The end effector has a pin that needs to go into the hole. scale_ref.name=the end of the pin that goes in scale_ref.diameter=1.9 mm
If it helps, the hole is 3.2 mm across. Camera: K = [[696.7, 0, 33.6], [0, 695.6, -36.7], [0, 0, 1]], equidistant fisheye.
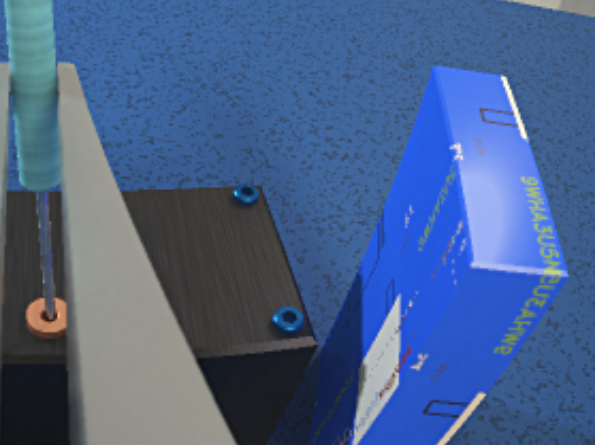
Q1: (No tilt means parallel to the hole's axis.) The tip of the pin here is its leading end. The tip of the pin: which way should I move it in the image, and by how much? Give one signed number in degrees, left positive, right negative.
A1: 4.2°
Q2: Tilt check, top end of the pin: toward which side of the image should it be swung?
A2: Right
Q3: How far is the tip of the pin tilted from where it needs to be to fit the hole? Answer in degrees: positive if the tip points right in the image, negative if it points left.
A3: +4.2°
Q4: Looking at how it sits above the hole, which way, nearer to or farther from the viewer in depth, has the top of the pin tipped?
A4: Away from the viewer
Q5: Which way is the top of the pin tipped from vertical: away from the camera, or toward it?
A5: away
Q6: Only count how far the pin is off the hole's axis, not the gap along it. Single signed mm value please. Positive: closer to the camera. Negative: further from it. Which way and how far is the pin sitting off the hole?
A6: 2
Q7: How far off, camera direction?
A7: 2 mm too close to the camera.
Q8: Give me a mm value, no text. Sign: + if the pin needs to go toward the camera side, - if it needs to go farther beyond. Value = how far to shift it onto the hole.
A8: -2
